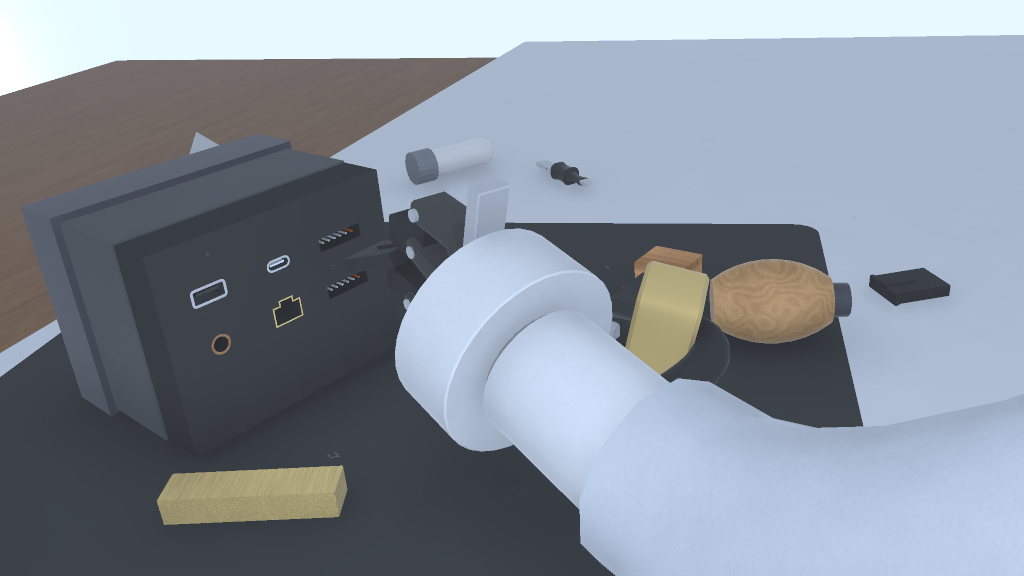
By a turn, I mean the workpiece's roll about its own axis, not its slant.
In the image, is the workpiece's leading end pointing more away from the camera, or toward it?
away
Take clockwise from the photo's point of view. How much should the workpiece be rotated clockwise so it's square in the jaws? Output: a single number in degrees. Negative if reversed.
-2.4
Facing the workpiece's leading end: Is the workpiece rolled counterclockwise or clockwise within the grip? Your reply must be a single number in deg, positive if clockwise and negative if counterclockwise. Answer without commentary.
-2.4
